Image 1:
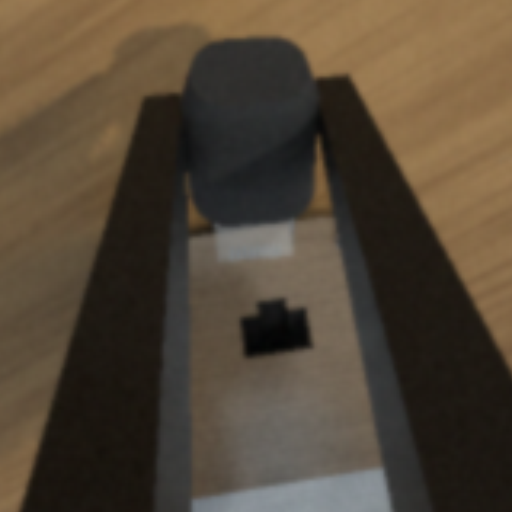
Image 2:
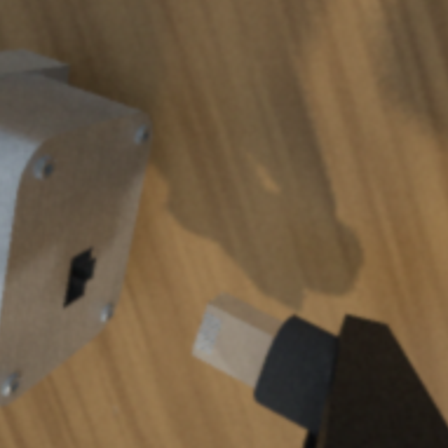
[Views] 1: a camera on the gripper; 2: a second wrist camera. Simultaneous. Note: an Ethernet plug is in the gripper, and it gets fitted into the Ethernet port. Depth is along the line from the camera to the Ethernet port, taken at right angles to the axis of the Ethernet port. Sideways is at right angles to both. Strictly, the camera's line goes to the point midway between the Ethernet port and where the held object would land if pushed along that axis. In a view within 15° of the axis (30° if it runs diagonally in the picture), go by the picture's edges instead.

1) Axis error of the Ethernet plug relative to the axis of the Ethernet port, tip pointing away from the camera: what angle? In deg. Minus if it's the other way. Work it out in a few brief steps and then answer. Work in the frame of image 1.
Tip at (253, 238)
30 mm back along its center line: (250, 126)
If it were straight, that would be at (239, 114)
The difference has a component of 13.5 px nearer to the camera
At about 6.12 px/mm, that's 13.5 / 6.12 = 2.2 mm
Its back end leans asin(2.2 / 30) = 4° that way, so its tip points further from the camera
=> 4
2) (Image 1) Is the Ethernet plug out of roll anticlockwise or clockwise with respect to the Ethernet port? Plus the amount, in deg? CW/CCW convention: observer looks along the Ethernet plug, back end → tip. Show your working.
Across its tip, its midline runs from (216, 241) to (290, 235)
Matched to the Ethernet port, that would run from (216, 243) to (289, 233)
So it's rolled about 3° clockwise
=> clockwise, 3°
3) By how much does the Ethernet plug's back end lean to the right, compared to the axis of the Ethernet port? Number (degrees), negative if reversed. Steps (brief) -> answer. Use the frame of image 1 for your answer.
Tip at (253, 238)
30 mm back along its center line: (250, 126)
If it were straight, that would be at (239, 114)
The difference has a component of 10.2 px to the right
At about 7.28 px/mm, that's 10.2 / 7.28 = 1.4 mm
Its back end leans asin(1.4 / 30) = 3° that way, so its tip points to the left
=> 3
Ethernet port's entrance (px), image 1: (275, 332)
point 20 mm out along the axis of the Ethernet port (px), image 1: (269, 269)
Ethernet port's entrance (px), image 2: (78, 277)
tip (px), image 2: (206, 322)
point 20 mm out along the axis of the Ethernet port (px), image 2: (163, 313)
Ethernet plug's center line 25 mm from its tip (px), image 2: (319, 380)
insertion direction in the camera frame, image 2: [-0.93, -0.33, 0.19]
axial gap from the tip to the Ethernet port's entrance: 29.4 mm
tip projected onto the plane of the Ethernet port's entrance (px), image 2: (79, 268)
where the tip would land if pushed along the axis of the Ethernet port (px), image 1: (264, 334)
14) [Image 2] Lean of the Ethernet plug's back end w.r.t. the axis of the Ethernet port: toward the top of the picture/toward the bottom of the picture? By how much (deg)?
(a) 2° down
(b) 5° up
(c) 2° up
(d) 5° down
d
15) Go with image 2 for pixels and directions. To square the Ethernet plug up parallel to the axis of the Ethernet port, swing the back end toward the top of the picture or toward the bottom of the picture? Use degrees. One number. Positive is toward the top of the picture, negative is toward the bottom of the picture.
5
